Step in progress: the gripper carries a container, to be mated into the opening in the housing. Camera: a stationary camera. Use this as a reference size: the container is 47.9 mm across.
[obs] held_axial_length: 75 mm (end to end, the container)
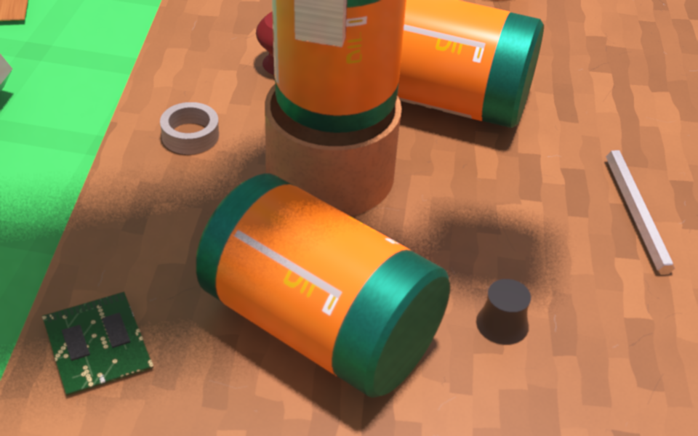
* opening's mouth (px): (333, 105)
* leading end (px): (336, 93)
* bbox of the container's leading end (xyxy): [280, 56, 391, 132]
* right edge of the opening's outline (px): (395, 108)
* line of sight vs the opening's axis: 52°
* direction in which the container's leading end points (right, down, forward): [-0.03, 0.65, 0.76]
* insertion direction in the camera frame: [-0.04, 0.71, 0.70]
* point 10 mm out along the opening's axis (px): (333, 84)
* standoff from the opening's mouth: 2 mm
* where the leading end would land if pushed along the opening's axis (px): (336, 98)
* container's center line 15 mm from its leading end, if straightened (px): (337, 61)
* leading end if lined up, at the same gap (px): (333, 100)
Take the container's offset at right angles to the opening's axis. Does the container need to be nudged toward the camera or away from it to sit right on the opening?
Toward it
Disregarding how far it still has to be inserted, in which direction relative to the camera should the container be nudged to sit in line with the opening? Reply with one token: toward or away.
toward
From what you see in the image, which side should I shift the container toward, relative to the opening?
The left
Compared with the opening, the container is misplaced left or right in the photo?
Right
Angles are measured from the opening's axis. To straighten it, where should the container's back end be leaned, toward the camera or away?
It should be leaned away from the camera.
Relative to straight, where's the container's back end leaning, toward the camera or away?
It's leaning toward the camera.
